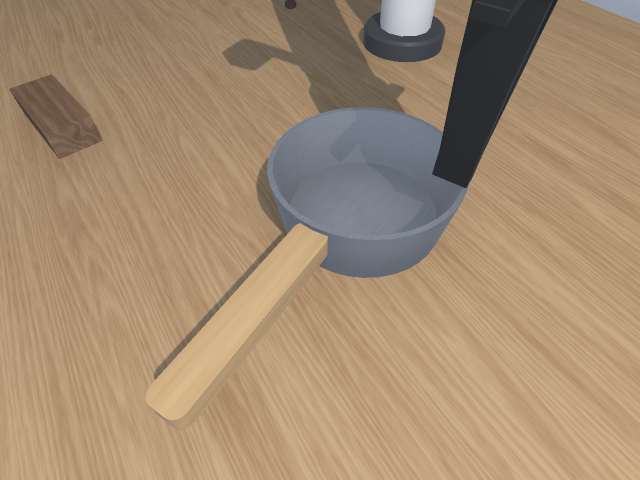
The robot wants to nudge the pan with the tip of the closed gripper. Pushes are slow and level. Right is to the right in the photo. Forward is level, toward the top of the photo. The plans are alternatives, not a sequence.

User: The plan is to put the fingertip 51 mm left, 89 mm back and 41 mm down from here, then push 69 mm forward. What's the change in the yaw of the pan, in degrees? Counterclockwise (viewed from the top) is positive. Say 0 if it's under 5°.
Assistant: 0

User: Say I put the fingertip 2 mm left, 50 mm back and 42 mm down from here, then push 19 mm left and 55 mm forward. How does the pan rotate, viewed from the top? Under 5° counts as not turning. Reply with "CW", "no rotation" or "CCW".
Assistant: CCW

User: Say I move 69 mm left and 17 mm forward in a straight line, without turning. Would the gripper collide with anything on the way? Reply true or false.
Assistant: false

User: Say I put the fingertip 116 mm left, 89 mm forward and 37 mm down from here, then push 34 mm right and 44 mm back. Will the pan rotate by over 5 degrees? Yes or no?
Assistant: No

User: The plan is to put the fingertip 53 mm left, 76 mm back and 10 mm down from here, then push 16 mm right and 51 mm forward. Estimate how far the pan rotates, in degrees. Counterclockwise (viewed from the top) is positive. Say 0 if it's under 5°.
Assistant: 13

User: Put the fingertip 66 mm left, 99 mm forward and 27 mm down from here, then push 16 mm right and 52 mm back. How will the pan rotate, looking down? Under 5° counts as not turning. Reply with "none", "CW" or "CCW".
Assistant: CW

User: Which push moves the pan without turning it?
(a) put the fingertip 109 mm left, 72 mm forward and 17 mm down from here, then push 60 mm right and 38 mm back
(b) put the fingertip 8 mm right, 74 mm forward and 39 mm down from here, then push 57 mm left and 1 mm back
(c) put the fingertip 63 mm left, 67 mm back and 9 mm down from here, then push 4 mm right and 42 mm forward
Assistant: (c)

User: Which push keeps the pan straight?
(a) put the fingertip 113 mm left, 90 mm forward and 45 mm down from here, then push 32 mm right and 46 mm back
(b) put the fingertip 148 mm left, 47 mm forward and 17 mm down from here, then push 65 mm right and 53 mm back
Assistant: (a)
